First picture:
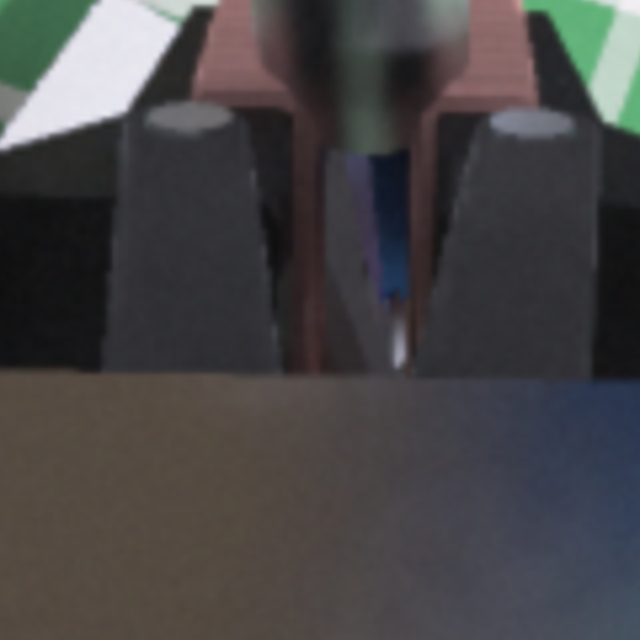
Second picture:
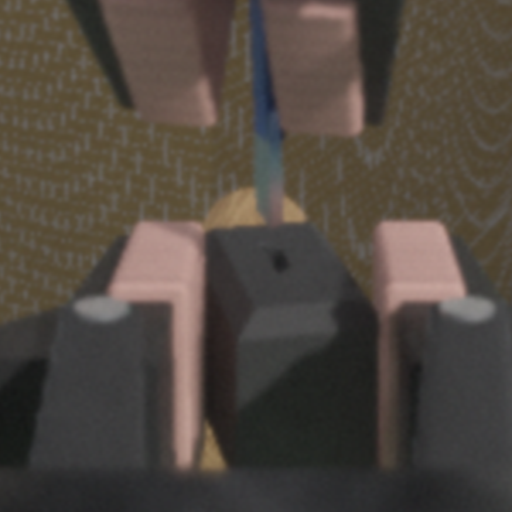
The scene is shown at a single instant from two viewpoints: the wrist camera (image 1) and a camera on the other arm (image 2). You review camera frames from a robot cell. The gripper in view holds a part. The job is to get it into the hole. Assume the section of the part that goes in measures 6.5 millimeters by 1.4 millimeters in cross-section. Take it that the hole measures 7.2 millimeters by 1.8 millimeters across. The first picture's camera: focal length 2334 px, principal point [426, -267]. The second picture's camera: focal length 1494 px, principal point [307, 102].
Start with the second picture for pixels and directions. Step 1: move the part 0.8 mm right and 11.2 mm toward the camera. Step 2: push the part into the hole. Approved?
Not yet. That move goes the wrong way. Swing the part's tail end 2 degrees right and 6 degrees toward the camera, pivoting on its tip. Shift the part 0.8 mm right and 11.2 mm away from the camera. Then guide it straight in.
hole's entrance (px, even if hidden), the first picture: [384, 232]
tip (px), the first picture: [389, 329]
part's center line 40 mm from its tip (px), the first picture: [363, 38]
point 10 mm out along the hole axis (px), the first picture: [384, 182]
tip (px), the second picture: [270, 218]
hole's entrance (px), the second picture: [277, 257]
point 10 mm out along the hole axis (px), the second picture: [279, 167]
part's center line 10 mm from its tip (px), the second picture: [269, 116]
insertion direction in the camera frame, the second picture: [-0.03, 0.95, 0.31]
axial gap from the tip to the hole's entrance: 9.0 mm
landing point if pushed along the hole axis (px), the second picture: [267, 304]
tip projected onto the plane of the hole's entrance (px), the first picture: [389, 370]
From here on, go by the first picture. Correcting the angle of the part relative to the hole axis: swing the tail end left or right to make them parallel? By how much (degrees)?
right, 3 degrees
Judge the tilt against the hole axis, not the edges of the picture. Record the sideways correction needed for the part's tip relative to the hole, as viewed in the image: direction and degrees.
Left, 3°
